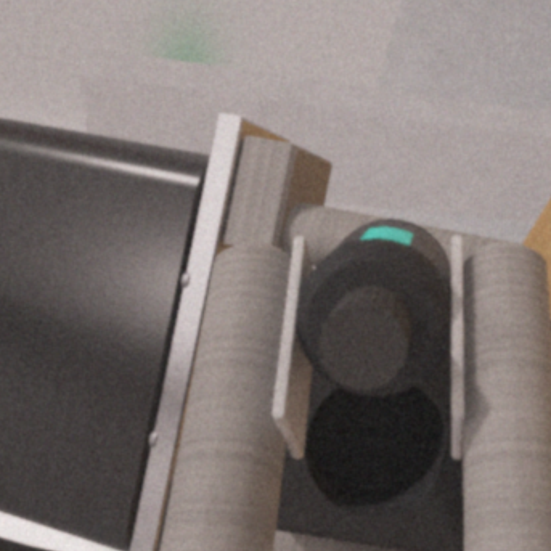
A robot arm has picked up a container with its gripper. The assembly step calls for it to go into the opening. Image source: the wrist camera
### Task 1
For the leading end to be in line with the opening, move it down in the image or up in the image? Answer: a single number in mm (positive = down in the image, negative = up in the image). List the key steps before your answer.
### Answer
Leading end at [391, 277], opening at [377, 446]
Gap along the axis ≈ 4.3 mm
Pushed straight in, it lands at [390, 277]
Its miss has a component of 169.3 px up in the image
Scale that way ≈ 5.41 px/mm
Offset = 169.3 / 5.41 = 31.3 mm
Final answer: 31.3
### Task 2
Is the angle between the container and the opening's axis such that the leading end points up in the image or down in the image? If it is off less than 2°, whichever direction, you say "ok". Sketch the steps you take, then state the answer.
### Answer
Leading end at [391, 277]
30 mm back along its center line: [376, 314]
If it were straight, that would be at [400, 284]
The difference has a component of 30.9 px down in the image
At about 7.01 px/mm, that's 30.9 / 7.01 = 4.4 mm
Its tail end leans asin(4.4 / 30) = 8° that way, so its leading end points up in the image
Final answer: Up
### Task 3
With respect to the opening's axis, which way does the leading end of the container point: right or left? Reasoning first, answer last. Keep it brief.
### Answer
Leading end at [391, 277]
30 mm back along its center line: [376, 314]
If it were straight, that would be at [400, 284]
The difference has a component of 24.4 px left
At about 7.04 px/mm, that's 24.4 / 7.04 = 3.5 mm
Its tail end leans asin(3.5 / 30) = 7° that way, so its leading end points right
Final answer: Right
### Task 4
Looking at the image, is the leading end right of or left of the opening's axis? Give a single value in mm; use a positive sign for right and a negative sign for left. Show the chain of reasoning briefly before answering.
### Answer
Leading end at [391, 277], opening at [377, 446]
Gap along the axis ≈ 4.3 mm
Pushed straight in, it lands at [390, 277]
Its miss has a component of 13.7 px right
Scale that way ≈ 5.44 px/mm
Offset = 13.7 / 5.44 = 2.5 mm
Final answer: 2.5
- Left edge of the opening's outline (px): [305, 448]
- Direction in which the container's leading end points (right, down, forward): [0.01, -0.17, 0.99]
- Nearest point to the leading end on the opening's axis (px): [377, 452]
